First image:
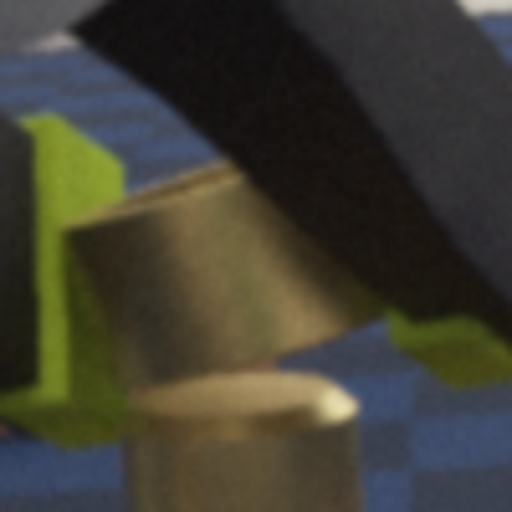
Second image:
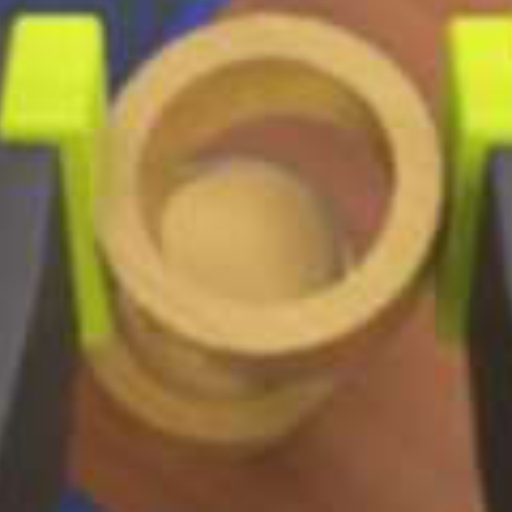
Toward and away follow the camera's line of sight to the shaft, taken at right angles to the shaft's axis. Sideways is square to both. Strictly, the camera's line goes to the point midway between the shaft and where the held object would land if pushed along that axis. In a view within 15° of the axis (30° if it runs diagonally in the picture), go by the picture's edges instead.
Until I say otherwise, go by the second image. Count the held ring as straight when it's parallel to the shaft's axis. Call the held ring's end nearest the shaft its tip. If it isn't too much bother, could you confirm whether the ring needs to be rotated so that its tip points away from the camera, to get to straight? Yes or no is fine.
No
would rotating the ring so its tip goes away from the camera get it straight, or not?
no
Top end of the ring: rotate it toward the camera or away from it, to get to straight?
Away
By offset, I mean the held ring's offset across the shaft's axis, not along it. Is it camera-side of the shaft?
No.
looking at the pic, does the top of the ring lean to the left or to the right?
left
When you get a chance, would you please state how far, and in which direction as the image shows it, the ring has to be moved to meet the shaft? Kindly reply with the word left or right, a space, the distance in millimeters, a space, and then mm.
left 1.7 mm
